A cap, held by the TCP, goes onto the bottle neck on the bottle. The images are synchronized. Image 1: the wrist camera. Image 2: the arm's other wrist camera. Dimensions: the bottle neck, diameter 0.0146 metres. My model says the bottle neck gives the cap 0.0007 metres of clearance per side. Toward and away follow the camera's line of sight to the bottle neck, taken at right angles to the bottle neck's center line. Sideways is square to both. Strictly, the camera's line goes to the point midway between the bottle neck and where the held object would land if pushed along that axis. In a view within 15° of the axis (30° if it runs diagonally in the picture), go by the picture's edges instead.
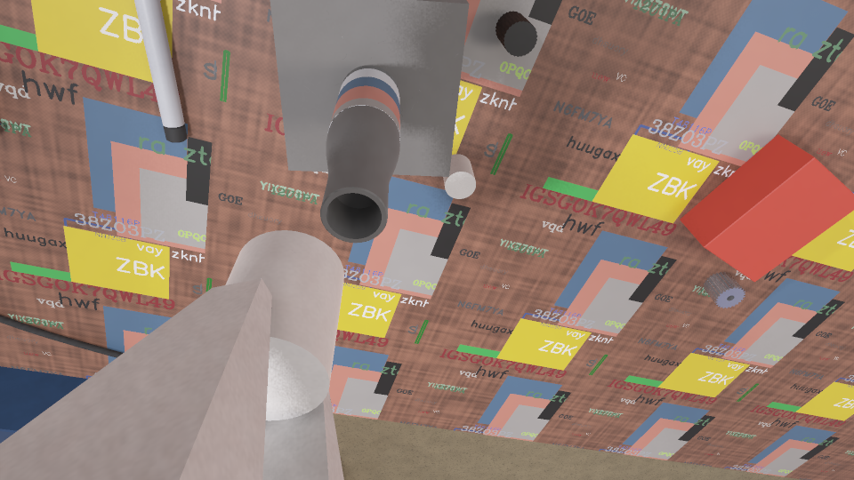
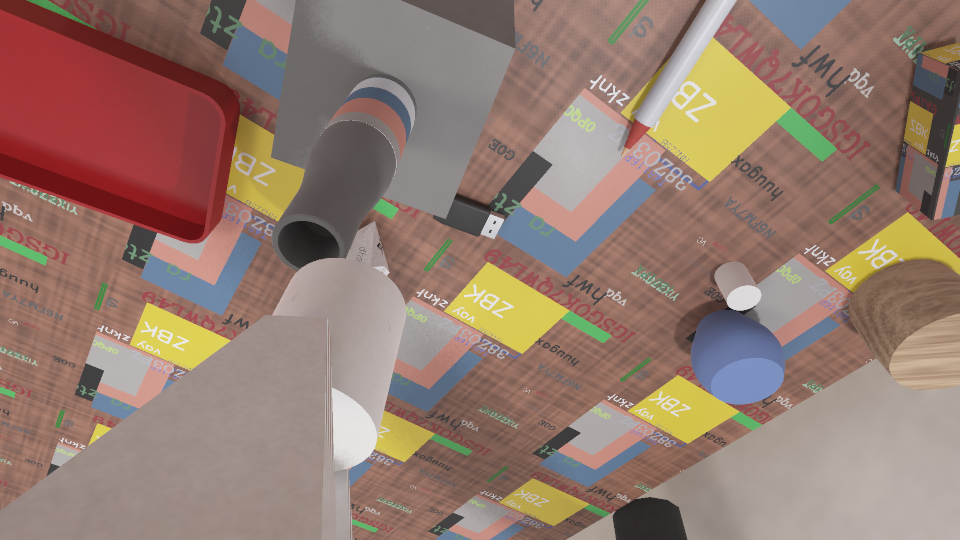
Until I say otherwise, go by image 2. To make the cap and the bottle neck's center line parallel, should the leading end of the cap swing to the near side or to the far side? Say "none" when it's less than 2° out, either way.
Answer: none
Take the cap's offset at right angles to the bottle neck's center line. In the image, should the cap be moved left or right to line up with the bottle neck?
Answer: Left
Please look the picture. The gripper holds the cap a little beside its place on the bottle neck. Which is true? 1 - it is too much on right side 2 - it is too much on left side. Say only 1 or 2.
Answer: 1
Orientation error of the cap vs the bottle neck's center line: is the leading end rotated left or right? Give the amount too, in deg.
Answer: 0°
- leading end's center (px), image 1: (291, 272)
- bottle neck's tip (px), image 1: (354, 216)
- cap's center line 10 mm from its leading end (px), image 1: (281, 309)
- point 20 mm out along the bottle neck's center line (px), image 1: (346, 276)
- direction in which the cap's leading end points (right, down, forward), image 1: [-0.05, -0.59, 0.81]
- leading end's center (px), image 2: (347, 304)
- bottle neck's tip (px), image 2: (308, 247)
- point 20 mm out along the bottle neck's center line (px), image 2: (271, 315)
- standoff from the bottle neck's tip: 15.4 mm
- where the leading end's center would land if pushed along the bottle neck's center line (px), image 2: (367, 253)
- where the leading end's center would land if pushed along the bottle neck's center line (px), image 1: (304, 226)
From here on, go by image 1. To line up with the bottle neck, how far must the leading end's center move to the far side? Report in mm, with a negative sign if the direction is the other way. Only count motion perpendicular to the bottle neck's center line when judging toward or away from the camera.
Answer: -5.3
